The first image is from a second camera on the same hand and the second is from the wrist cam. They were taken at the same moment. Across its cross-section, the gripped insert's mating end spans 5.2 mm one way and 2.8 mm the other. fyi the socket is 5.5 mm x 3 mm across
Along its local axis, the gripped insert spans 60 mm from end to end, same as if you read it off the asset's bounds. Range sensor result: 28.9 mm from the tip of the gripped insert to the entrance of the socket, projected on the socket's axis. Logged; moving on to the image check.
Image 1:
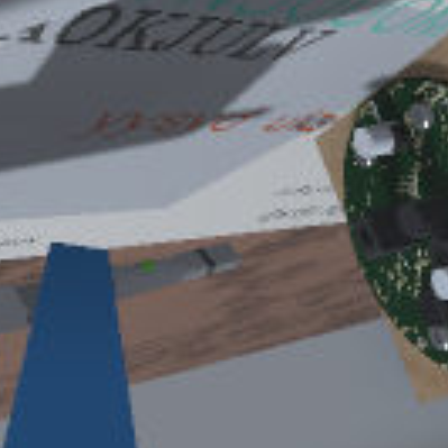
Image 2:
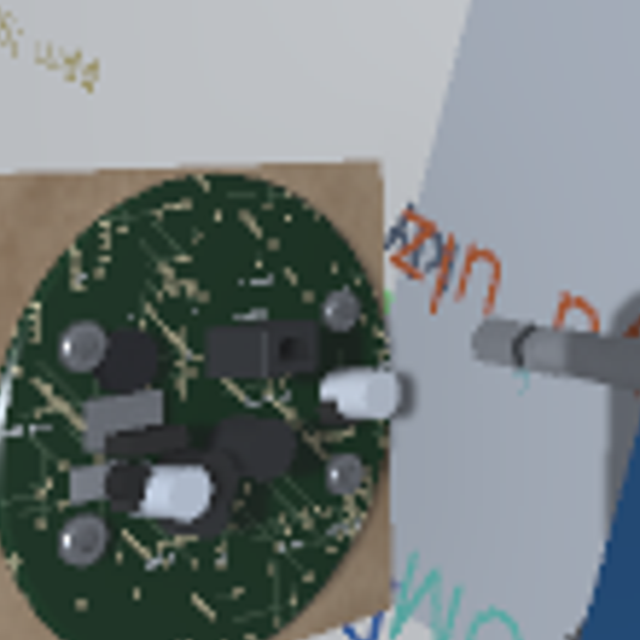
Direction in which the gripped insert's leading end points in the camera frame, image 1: [0.88, -0.08, 0.47]
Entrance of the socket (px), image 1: (365, 236)
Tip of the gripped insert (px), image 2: (483, 335)
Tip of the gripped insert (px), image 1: (233, 256)
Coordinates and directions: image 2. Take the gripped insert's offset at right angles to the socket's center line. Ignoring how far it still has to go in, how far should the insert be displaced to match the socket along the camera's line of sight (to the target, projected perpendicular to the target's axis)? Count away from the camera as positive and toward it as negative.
-2.1 mm
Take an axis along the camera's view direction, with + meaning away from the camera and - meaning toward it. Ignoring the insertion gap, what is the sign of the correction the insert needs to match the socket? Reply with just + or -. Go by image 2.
-
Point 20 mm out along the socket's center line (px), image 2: (412, 351)
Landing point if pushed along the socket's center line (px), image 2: (307, 334)
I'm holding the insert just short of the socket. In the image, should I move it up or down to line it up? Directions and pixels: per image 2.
down
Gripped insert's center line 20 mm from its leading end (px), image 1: (146, 276)
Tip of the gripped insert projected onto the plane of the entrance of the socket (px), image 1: (356, 227)
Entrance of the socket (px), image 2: (293, 349)
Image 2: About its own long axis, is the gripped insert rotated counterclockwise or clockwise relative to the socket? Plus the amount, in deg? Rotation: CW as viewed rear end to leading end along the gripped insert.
Can't tell exactly from this view: somewhere between 19° counterclockwise and 50° counterclockwise. I'd look again from closer, or from another side.
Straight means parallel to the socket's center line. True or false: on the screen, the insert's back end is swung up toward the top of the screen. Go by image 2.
False
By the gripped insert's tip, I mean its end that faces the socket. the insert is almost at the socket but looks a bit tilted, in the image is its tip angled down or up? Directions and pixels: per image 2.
its tip is angled up.
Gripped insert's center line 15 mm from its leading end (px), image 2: (584, 354)
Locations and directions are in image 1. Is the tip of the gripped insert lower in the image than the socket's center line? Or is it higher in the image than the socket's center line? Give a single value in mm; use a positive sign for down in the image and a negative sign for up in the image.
-2.0
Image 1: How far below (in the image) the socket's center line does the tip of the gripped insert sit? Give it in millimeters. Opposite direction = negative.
-2.0
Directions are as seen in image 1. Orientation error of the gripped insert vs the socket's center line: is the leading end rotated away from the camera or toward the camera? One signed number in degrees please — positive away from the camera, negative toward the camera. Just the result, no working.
+8
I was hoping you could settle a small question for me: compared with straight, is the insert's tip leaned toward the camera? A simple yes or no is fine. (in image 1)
No
